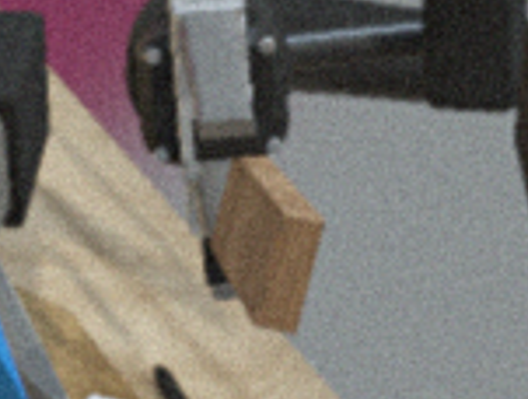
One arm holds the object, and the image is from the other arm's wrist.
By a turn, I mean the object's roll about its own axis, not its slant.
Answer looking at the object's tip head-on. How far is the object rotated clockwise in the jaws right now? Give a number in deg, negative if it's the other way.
19

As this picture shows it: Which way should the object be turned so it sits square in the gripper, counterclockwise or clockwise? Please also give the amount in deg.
counterclockwise, 19°

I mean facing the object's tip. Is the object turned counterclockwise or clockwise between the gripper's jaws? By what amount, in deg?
clockwise, 19°

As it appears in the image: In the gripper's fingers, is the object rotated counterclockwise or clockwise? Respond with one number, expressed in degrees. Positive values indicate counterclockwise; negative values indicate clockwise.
-19
